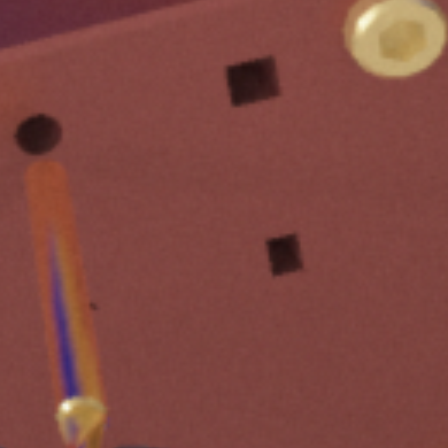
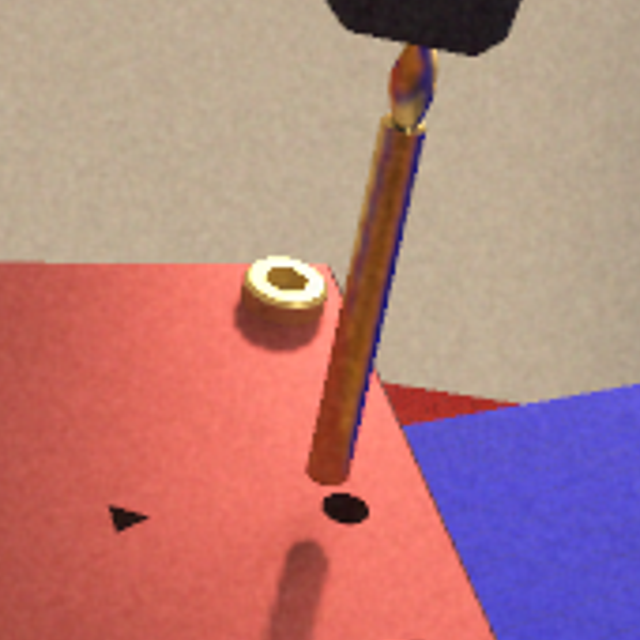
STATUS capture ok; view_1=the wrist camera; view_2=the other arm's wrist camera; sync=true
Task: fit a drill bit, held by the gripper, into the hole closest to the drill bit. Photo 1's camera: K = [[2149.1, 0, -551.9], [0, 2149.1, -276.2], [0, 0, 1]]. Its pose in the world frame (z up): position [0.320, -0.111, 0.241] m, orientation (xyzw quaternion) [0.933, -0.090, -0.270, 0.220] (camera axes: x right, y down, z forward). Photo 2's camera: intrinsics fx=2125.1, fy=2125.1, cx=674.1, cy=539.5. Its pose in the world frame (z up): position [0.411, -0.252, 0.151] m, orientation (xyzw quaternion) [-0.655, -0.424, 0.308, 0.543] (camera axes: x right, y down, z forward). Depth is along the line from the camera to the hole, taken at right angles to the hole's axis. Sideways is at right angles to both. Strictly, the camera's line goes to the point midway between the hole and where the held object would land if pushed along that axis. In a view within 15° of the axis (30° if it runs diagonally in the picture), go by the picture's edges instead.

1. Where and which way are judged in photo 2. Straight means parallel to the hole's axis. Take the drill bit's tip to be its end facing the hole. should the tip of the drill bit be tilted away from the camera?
yes

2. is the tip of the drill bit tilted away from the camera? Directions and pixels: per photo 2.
no
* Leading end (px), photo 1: [45, 175]
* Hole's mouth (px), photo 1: [38, 134]
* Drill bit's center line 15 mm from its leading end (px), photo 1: [65, 303]
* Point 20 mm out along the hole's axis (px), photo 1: [119, 310]
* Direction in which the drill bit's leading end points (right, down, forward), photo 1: [0.17, -0.36, 0.92]
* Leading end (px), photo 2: [326, 477]
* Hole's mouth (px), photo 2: [345, 508]
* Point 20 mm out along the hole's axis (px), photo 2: [398, 275]
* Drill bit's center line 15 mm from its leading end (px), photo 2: [368, 283]
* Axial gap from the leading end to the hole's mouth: 2.6 mm
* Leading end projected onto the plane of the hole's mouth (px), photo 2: [320, 505]
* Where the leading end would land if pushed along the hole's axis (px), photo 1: [36, 155]

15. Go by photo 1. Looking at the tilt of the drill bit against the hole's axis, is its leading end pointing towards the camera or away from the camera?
Away

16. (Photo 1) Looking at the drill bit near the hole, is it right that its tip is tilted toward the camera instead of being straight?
No

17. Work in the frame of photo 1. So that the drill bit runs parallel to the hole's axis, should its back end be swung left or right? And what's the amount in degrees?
8° right

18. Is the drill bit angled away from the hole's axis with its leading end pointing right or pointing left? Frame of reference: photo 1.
Right
